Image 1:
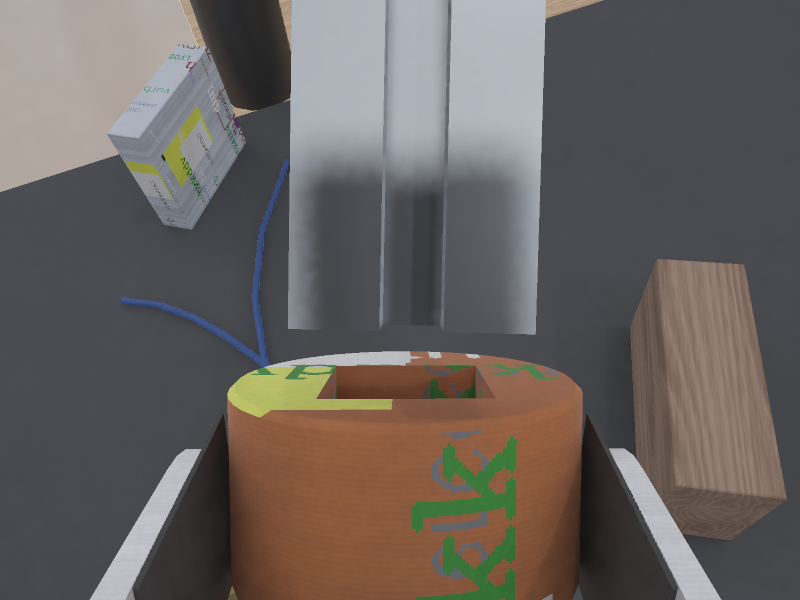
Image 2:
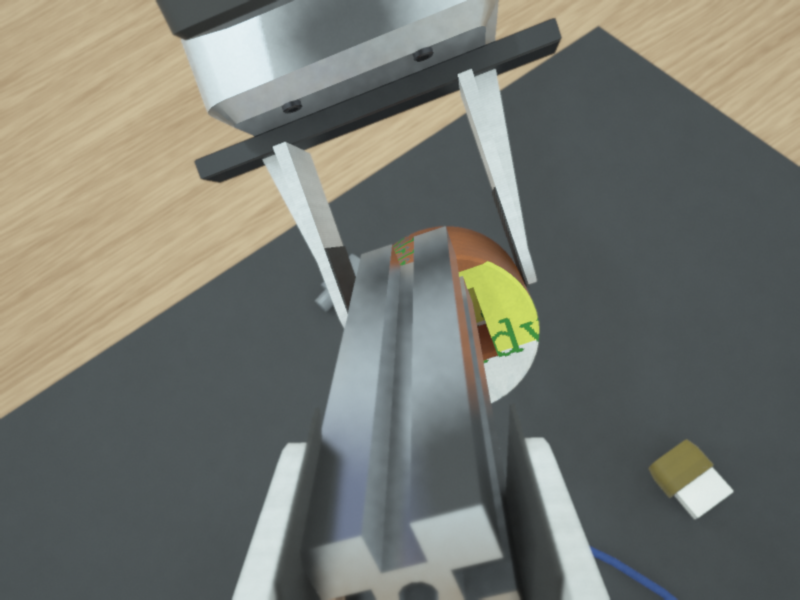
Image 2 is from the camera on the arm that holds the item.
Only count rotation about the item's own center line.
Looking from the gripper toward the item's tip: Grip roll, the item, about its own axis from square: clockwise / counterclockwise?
Counterclockwise

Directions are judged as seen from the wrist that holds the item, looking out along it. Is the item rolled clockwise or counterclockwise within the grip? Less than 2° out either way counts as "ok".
Counterclockwise

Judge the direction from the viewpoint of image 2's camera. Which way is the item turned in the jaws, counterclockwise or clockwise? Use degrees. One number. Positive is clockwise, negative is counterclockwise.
-18

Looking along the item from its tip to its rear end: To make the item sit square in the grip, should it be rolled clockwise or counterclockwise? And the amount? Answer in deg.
Counterclockwise, 18°
